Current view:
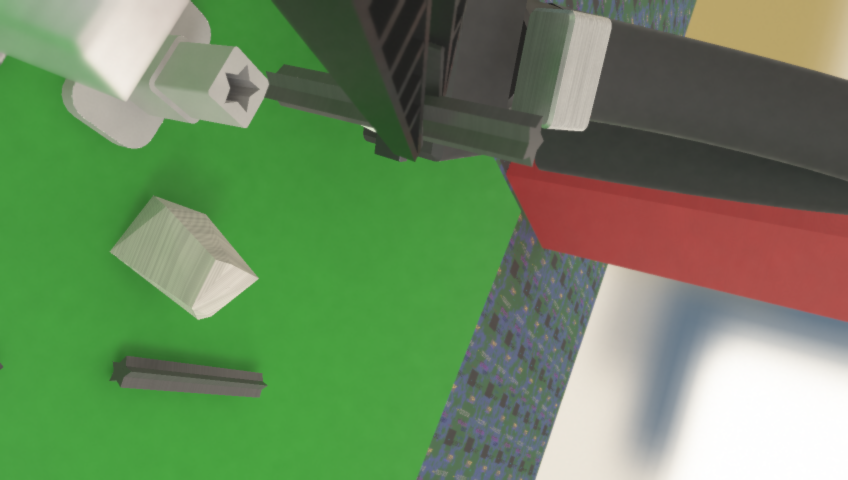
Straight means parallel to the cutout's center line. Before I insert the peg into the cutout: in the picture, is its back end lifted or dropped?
Dropped
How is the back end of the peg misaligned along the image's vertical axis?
Tilted down
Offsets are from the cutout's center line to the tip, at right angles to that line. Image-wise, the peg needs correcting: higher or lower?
Lower
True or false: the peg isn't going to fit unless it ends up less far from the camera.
False
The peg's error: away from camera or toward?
Toward the camera.
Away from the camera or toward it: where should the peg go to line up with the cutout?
Away from it
